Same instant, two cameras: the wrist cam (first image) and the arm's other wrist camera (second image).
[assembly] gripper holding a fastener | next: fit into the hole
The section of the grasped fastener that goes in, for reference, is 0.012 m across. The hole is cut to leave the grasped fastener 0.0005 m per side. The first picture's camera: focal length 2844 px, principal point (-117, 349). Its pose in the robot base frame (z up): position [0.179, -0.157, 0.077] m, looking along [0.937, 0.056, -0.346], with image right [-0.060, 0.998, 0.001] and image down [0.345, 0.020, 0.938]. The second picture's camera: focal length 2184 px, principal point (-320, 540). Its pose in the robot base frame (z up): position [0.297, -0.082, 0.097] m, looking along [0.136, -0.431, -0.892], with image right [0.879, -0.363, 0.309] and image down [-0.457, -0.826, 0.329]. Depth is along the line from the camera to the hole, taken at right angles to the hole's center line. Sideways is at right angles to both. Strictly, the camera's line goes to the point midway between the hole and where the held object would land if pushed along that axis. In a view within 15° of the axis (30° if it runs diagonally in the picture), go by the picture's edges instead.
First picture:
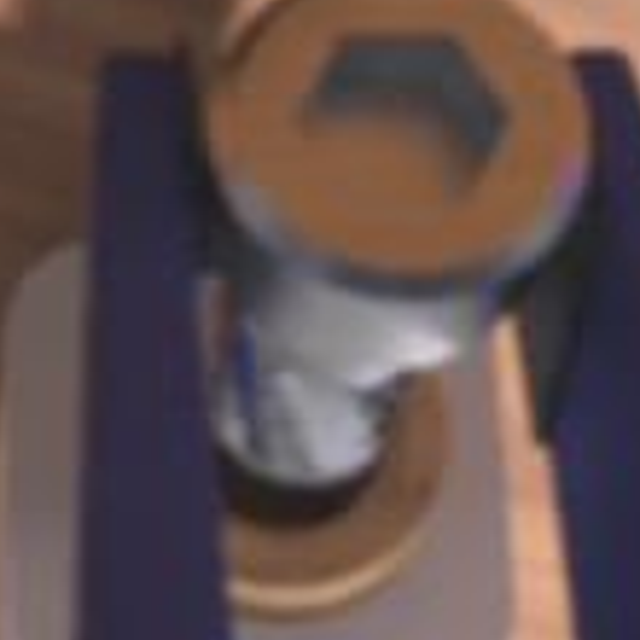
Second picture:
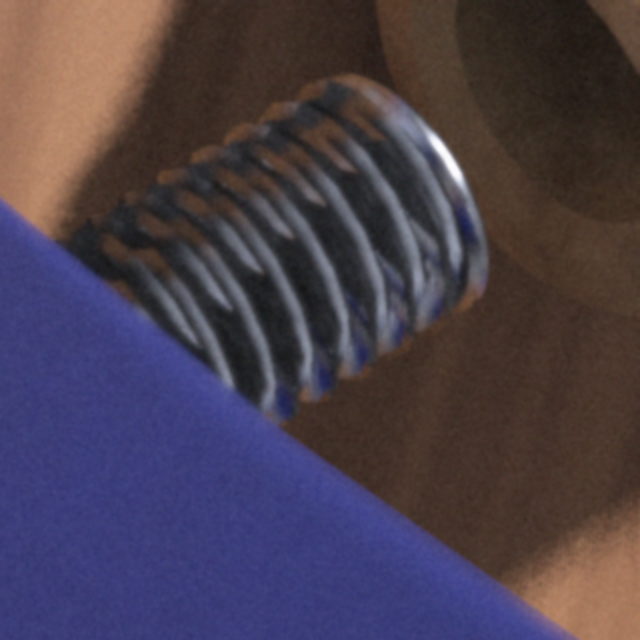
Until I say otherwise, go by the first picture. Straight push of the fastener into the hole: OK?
Yes. It's lined up and straight, so guide it straight in.
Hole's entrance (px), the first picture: (286, 430)
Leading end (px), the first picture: (298, 395)
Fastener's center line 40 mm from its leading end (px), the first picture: (399, 125)
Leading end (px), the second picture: (400, 190)
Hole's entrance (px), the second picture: (533, 106)
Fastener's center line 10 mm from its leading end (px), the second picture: (206, 309)
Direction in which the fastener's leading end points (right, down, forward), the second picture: [0.85, -0.52, 0.10]
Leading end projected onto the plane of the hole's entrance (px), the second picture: (534, 109)
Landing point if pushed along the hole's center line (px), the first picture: (284, 431)

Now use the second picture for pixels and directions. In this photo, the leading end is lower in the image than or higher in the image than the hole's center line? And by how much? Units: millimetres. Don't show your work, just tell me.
Lower, 0.1 mm

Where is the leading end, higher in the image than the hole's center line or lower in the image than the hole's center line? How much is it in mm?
Lower, 0.1 mm
